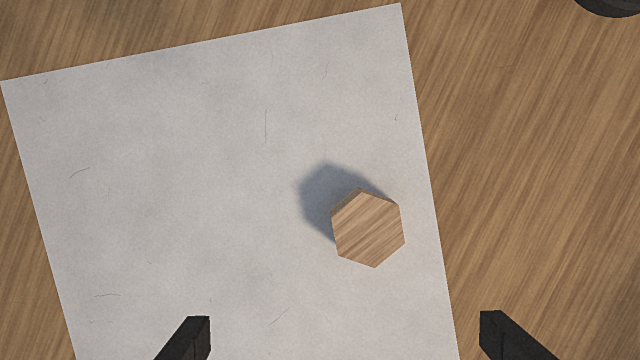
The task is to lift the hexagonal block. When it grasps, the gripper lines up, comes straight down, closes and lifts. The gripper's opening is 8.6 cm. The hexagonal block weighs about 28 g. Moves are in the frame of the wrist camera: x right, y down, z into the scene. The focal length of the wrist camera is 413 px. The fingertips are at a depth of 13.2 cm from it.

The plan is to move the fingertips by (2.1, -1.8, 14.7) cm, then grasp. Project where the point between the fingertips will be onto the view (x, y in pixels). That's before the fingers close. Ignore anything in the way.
(363, 223)

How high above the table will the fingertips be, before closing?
1.5 cm

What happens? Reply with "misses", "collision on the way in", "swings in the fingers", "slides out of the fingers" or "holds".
holds
